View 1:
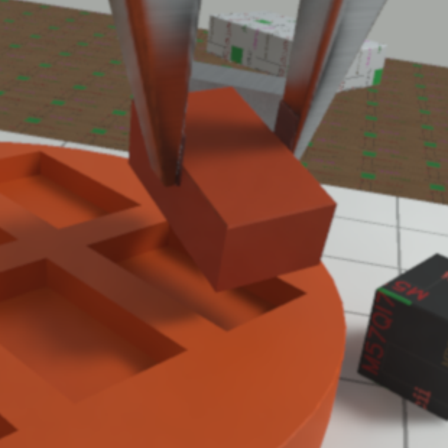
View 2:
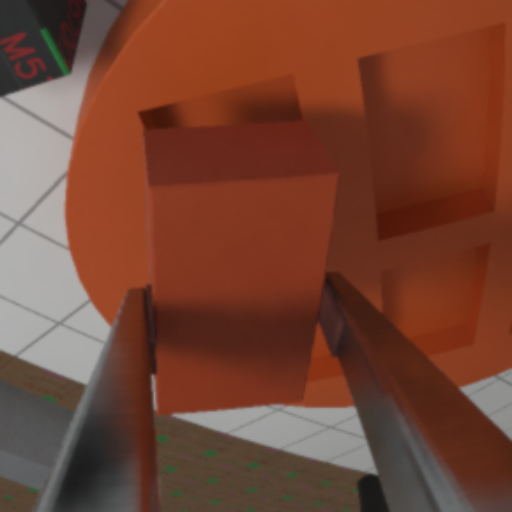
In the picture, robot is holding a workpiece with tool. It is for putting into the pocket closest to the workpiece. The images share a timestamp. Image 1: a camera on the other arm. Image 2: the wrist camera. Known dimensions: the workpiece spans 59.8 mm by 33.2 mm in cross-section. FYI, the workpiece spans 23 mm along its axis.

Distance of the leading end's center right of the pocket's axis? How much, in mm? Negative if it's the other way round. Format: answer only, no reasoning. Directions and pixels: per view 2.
-6.5

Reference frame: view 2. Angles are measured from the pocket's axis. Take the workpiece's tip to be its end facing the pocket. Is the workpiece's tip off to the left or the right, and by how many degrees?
The left, 7°

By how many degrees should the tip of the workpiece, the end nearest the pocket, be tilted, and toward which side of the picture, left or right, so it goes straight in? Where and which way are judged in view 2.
7° to the right

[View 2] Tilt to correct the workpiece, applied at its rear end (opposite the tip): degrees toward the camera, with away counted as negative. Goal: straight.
-13°

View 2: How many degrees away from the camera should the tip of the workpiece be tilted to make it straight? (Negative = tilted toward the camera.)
-13°

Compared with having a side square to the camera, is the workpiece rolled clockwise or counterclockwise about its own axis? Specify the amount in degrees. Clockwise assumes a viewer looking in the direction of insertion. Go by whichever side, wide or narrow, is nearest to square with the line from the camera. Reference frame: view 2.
Clockwise, 13 degrees

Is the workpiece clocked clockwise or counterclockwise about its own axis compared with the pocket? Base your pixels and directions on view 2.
Clockwise

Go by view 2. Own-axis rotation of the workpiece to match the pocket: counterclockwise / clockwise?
Counterclockwise

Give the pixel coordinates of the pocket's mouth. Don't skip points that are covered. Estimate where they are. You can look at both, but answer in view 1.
[194, 269]

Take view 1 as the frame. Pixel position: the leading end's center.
[219, 213]

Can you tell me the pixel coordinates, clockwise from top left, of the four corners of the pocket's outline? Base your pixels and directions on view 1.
[85, 245], [169, 219], [308, 293], [226, 331]

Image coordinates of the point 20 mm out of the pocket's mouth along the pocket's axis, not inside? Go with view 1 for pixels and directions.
[200, 208]

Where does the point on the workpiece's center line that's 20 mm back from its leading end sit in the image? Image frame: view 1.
[228, 157]

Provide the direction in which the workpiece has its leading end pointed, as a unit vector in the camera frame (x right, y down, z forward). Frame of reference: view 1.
[-0.17, 0.70, 0.70]

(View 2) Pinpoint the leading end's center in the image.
[222, 245]

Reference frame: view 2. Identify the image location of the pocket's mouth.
[245, 190]

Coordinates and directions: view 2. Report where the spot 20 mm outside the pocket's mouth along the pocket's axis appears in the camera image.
[252, 254]

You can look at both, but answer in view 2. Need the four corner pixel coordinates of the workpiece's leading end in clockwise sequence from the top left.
[145, 130], [302, 122], [280, 333], [153, 344]

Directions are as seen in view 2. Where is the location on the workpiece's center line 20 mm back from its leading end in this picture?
[236, 304]

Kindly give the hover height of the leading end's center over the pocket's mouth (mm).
17.7 mm

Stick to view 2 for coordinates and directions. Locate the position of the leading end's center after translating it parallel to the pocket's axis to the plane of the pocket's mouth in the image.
[218, 190]

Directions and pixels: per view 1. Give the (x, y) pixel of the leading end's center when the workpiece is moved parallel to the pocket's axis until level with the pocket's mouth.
[214, 266]
